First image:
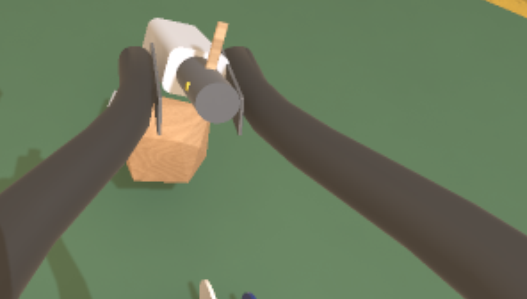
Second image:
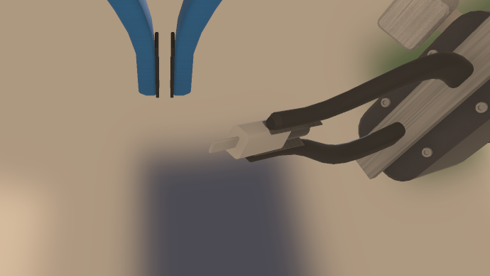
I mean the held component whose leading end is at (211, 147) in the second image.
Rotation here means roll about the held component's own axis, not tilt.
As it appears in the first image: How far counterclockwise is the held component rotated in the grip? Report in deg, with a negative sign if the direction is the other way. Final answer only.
-13
